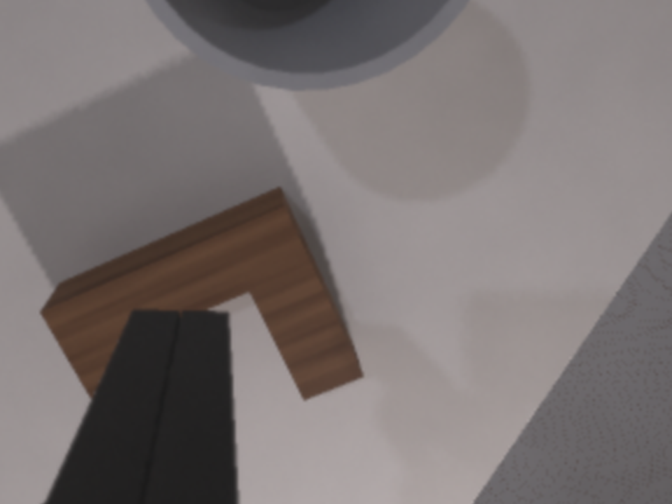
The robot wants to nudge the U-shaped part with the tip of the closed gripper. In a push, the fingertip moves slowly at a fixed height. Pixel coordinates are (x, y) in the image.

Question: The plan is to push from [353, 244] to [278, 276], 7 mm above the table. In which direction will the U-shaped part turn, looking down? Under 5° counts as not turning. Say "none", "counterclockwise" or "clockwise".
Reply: none
